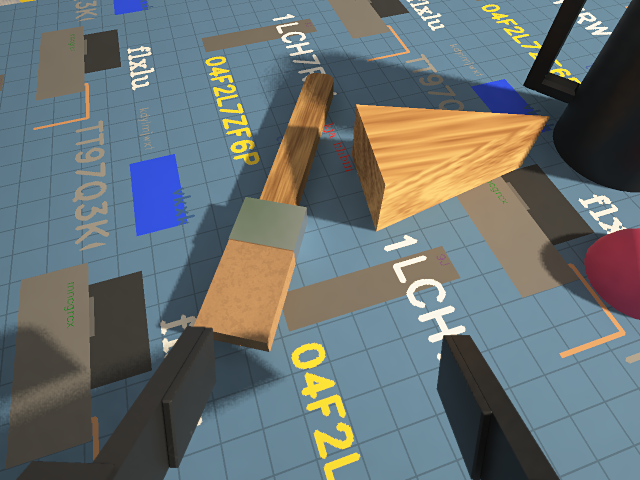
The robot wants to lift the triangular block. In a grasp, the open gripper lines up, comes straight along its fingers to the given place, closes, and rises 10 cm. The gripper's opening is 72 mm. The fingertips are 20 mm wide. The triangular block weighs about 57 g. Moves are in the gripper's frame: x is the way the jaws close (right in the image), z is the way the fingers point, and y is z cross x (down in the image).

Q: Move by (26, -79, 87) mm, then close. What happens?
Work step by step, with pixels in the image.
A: Open fingertips: (312, 105) and (466, 108)
Their height above the table: 49 mm
Way in: clear.
Between the pads: nothing. They close 6 mm to the side of it.
Answer: The fingers miss it, and close on air.

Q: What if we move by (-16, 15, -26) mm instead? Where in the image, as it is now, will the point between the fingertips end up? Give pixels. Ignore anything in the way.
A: (266, 457)

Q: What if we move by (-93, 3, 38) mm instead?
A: (103, 306)

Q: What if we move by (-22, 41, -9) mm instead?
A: (257, 479)

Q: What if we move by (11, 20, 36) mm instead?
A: (351, 351)

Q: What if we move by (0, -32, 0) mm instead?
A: (328, 266)

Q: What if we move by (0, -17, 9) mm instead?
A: (328, 296)
